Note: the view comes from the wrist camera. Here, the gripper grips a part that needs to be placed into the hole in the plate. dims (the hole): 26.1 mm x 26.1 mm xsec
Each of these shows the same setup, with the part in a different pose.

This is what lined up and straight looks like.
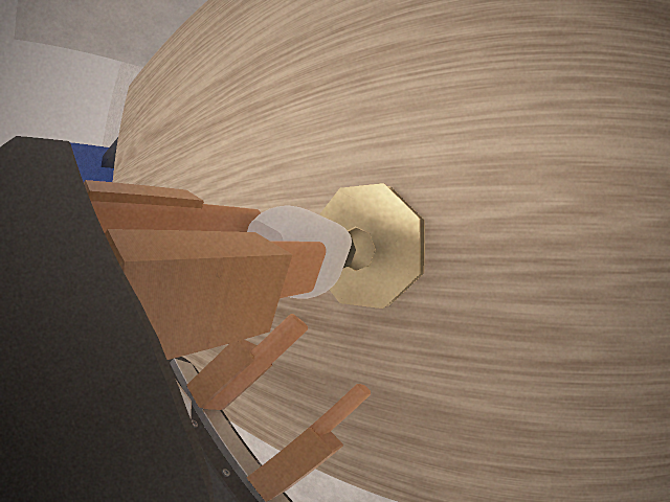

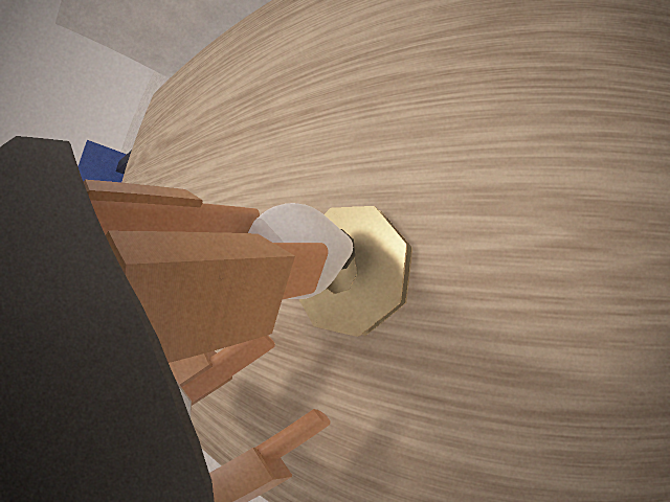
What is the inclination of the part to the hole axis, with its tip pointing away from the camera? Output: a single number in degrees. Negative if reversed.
3
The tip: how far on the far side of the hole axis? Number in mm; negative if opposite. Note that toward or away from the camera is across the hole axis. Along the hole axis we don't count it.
-2
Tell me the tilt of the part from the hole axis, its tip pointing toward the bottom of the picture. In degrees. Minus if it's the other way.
-11
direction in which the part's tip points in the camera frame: [0.56, -0.02, 0.83]

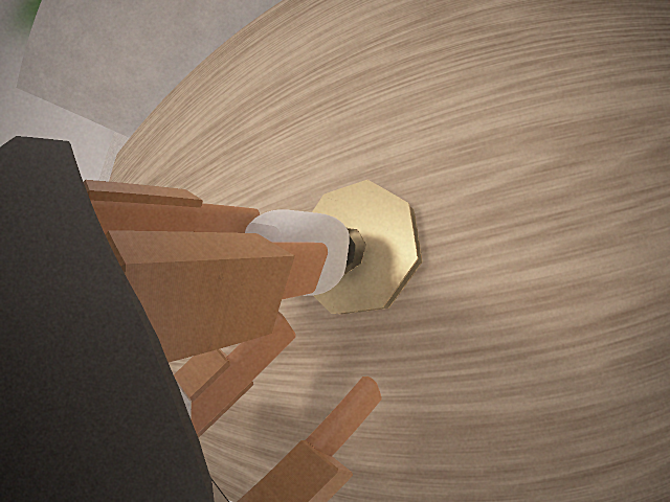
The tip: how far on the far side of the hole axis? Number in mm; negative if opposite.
2
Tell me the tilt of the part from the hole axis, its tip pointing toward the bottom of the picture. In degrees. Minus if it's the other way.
-13
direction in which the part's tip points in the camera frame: [0.56, -0.02, 0.83]

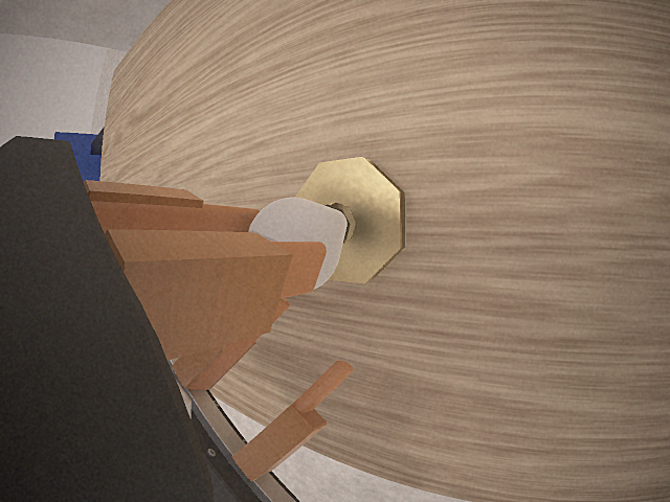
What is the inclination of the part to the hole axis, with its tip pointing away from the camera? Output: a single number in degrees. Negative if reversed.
4
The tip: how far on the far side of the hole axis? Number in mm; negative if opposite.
-5
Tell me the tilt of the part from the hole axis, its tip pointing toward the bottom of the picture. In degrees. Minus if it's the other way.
-14
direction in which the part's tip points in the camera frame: [0.46, -0.33, 0.83]

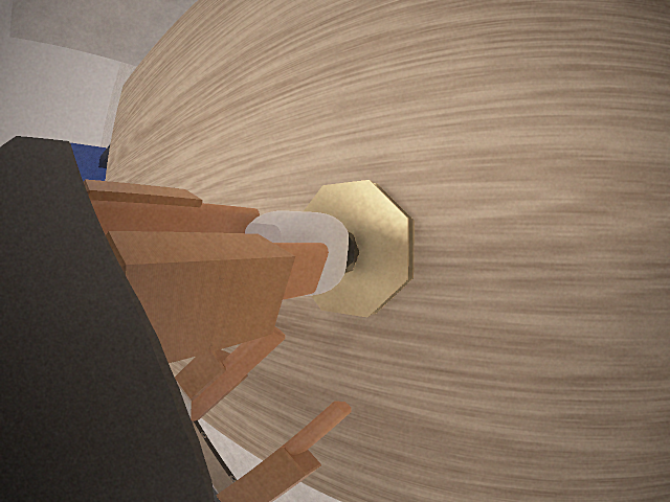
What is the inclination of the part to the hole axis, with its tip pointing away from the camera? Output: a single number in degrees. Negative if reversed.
0
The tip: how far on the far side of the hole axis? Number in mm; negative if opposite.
0
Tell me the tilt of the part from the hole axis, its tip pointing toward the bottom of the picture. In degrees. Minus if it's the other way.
0
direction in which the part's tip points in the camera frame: [0.55, -0.01, 0.83]

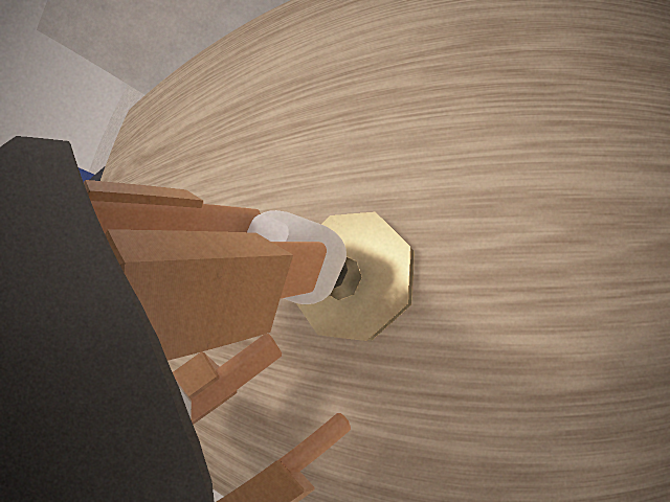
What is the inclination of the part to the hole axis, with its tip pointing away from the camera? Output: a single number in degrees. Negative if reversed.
0
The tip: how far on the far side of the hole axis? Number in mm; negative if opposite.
3
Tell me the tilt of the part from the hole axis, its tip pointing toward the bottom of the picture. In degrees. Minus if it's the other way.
0
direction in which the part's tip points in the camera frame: [0.46, 0.24, 0.86]

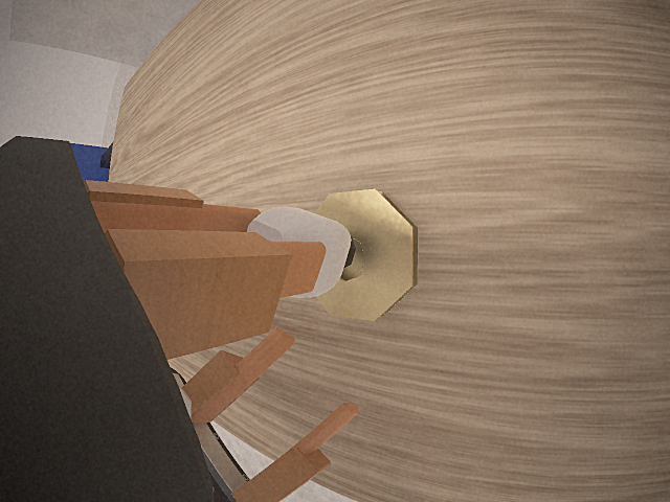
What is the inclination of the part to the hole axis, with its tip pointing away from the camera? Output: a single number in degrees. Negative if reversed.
0
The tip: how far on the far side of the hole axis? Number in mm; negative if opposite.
-1
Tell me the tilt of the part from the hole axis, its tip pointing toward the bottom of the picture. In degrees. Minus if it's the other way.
0
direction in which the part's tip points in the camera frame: [0.56, -0.02, 0.83]

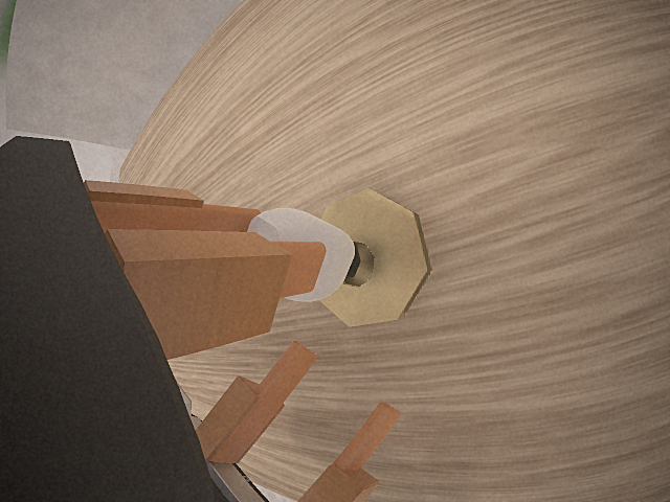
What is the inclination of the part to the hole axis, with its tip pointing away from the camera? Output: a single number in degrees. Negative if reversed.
-3
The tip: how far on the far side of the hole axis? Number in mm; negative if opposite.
2
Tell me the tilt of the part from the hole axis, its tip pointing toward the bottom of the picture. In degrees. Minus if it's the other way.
4
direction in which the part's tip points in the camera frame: [0.64, 0.12, 0.76]
